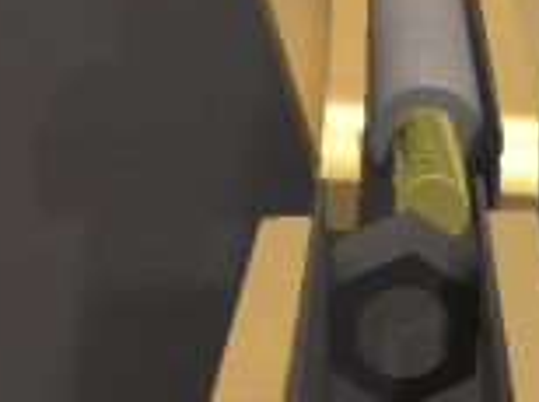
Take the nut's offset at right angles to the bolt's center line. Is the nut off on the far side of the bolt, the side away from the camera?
No
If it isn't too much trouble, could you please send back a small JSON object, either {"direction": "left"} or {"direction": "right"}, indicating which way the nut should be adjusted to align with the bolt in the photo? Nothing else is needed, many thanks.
{"direction": "right"}
